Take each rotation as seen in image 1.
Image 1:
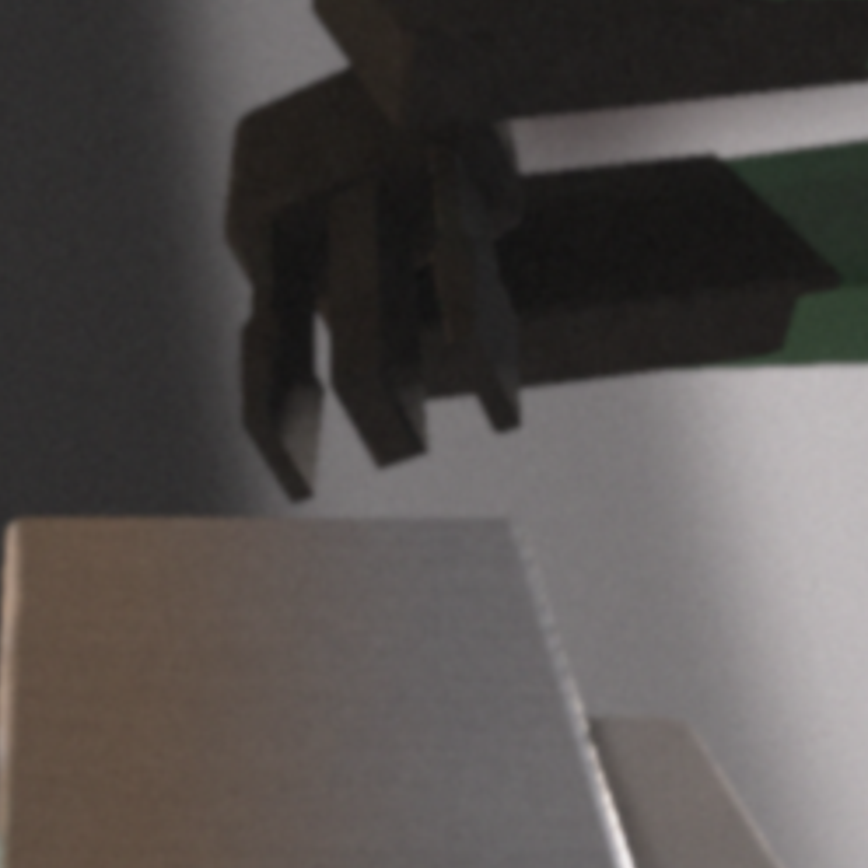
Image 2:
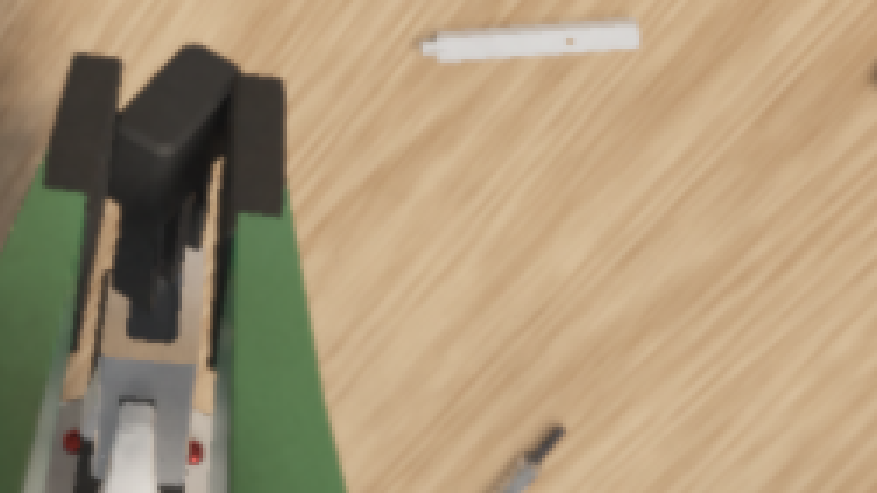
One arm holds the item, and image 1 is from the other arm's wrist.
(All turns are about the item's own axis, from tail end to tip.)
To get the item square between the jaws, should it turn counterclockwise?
No
